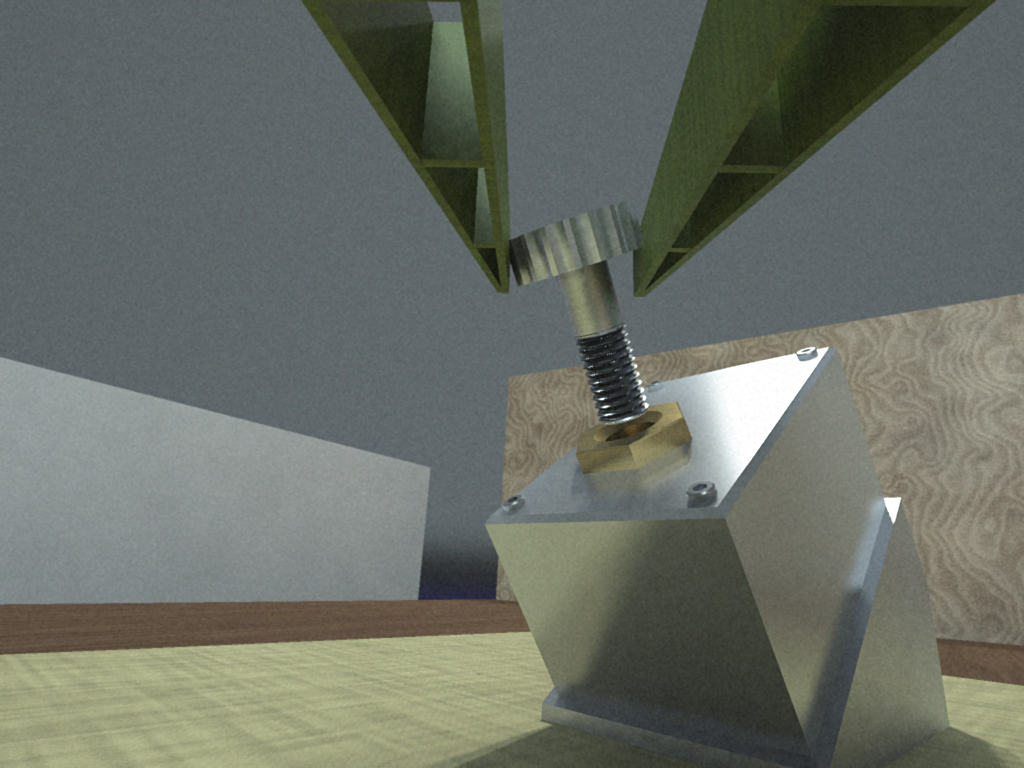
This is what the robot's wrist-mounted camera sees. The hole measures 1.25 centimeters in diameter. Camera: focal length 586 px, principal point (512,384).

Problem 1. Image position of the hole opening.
(627,425)
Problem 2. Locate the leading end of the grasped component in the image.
(623,415)
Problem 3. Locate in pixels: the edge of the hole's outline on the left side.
(602,434)
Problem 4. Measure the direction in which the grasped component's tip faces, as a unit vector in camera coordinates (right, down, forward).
[0.30, 0.94, 0.18]
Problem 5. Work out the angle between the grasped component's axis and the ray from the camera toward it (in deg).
73.6
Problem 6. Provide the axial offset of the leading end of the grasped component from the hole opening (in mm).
3
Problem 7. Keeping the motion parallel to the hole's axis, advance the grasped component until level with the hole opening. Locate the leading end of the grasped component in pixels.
(627,425)
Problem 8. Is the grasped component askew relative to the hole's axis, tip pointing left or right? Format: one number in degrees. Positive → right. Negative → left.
-4.5
